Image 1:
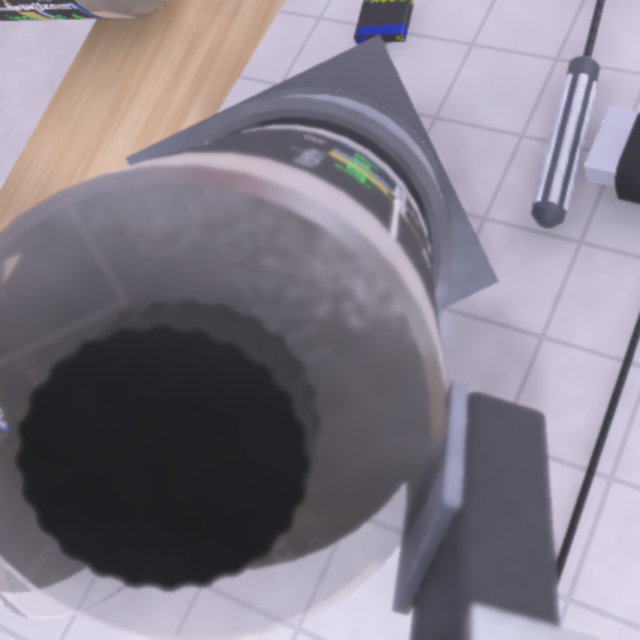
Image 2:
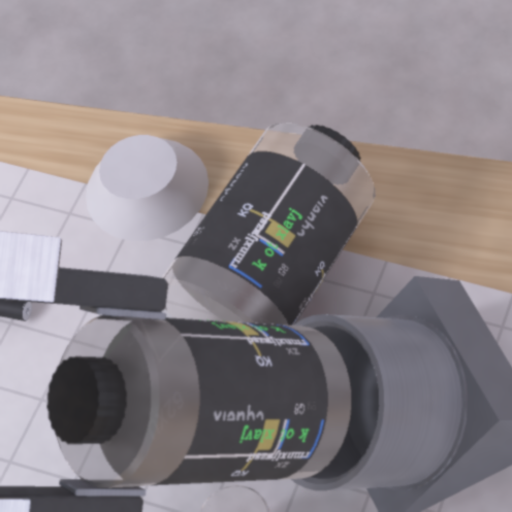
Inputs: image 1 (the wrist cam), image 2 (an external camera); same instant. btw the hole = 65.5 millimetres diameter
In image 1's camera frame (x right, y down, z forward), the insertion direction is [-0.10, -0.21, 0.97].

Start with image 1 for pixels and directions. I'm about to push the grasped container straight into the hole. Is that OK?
Yes. It's lined up and straight, so slide it straight in.

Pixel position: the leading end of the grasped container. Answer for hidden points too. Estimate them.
(293, 263)

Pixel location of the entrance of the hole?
(299, 253)

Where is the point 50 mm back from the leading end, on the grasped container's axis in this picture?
(257, 318)

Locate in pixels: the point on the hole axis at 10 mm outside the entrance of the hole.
(294, 261)

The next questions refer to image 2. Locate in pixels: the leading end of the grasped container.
(300, 402)

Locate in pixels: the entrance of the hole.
(319, 402)

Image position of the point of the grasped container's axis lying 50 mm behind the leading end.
(207, 401)

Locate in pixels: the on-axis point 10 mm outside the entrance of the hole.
(302, 402)

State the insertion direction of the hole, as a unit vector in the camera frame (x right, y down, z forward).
[0.63, 0.08, 0.78]

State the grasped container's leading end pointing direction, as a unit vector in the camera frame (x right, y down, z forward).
[0.63, 0.09, 0.77]

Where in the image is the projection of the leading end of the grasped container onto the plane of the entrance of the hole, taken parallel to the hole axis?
(319, 402)

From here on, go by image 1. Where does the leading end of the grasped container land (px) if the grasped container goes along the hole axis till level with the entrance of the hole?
(298, 254)
